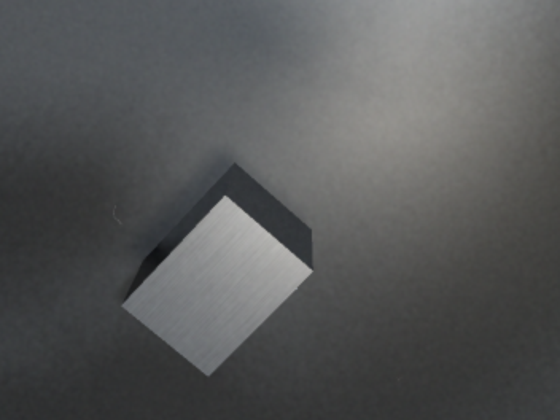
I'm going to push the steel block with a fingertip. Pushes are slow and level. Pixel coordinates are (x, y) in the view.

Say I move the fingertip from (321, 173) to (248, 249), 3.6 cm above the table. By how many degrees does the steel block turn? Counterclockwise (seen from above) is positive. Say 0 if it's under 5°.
0
